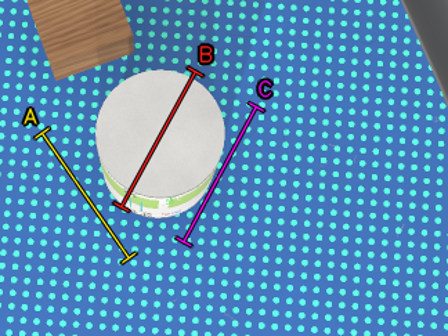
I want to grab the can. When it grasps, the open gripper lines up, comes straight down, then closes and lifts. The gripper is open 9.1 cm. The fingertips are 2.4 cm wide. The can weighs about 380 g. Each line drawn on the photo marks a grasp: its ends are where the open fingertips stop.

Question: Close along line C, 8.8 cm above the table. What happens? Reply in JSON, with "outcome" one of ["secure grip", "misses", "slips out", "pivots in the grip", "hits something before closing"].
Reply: {"outcome": "slips out"}
